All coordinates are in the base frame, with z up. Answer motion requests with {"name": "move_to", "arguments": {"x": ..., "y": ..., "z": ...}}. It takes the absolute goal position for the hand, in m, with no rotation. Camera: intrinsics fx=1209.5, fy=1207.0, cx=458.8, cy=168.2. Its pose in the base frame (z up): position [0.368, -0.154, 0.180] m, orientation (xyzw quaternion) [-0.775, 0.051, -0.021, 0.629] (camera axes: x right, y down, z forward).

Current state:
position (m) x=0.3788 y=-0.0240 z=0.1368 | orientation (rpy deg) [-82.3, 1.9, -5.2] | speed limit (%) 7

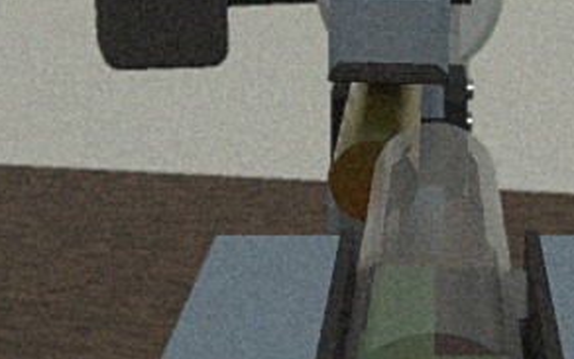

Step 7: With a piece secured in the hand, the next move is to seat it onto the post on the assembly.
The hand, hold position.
{"name": "move_to", "arguments": {"x": 0.3788, "y": -0.0240, "z": 0.1368}}
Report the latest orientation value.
[-82.3, 1.9, -5.2]
